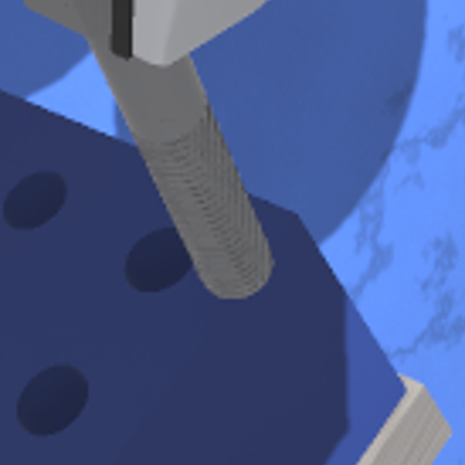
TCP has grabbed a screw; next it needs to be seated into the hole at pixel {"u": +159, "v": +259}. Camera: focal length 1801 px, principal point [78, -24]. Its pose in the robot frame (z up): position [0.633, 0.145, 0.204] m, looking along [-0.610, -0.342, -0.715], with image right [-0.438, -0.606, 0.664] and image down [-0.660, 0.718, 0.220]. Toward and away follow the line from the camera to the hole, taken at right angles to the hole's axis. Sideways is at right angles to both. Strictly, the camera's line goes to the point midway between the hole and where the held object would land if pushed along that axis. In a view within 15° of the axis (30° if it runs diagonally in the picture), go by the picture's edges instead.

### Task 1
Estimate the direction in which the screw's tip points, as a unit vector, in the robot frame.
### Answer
[-0.98, 0.02, -0.20]
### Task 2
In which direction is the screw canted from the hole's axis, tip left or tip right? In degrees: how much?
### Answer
left, 5°
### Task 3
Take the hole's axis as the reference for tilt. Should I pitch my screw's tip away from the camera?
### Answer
No.
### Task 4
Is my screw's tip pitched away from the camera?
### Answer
Yes.
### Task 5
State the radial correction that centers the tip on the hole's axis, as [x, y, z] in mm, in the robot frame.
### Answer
[0.0, 1.0, -9.8]
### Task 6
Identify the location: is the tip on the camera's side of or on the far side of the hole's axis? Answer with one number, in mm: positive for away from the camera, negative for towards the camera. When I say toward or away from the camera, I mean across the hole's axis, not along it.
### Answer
-8.7
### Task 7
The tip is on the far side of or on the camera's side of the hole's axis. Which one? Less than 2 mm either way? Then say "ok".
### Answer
camera's side
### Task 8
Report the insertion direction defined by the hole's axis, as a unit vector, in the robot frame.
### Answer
[-1.00, 0.00, 0.00]
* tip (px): [236, 267]
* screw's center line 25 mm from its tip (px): [155, 85]
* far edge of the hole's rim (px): [143, 236]
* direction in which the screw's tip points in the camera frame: [0.28, 0.61, 0.74]
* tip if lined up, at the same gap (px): [142, 235]
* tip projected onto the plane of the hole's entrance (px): [253, 291]
